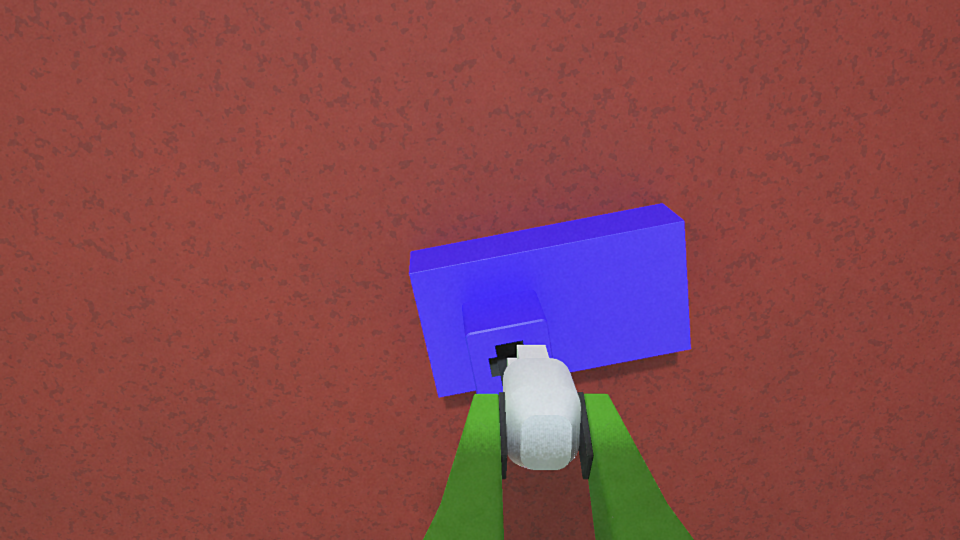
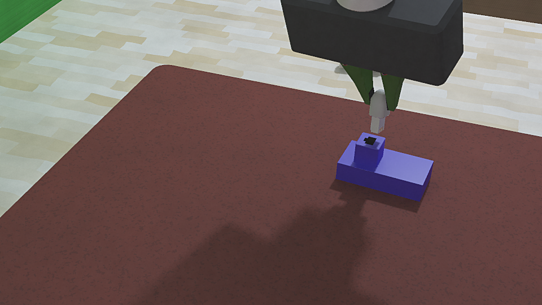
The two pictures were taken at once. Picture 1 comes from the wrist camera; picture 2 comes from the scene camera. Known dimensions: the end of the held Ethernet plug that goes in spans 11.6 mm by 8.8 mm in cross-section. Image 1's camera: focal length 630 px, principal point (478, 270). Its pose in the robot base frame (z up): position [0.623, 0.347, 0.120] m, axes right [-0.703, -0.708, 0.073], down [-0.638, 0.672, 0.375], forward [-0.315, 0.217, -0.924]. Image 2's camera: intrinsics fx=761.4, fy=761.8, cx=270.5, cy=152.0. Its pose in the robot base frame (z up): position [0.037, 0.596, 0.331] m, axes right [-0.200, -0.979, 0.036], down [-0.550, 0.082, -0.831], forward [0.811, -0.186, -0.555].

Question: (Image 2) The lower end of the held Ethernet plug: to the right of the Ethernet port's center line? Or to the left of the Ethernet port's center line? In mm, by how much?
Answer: 4 mm right
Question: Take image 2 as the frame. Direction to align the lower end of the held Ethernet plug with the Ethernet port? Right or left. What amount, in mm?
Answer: 4 mm left
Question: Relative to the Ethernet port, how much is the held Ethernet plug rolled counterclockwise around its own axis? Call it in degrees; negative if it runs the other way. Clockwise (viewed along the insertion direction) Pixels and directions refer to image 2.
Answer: -10
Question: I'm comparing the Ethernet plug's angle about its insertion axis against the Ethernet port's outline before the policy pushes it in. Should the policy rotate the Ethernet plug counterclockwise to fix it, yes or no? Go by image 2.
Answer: Yes.
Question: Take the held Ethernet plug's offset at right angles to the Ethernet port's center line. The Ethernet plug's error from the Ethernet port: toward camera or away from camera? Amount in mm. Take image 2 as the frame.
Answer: Away from camera, 3 mm.
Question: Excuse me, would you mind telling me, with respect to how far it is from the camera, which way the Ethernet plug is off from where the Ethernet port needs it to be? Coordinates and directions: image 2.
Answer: Too far from the camera
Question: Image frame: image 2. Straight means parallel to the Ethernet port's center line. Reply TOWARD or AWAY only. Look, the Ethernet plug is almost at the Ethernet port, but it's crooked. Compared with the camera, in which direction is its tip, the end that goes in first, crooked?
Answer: TOWARD
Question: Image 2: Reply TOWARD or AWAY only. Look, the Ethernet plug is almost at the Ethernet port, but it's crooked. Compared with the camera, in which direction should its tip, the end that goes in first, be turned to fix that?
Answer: AWAY
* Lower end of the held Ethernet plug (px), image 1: (530, 367)
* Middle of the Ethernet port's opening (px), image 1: (512, 363)
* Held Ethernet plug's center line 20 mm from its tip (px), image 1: (538, 405)
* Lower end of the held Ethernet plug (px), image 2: (377, 130)
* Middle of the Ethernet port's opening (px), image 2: (370, 140)
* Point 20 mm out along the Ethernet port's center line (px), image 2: (373, 120)
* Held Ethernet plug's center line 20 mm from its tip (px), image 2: (380, 108)
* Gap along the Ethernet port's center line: 9 mm
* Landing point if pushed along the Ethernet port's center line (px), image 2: (376, 139)
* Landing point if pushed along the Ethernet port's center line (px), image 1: (525, 348)
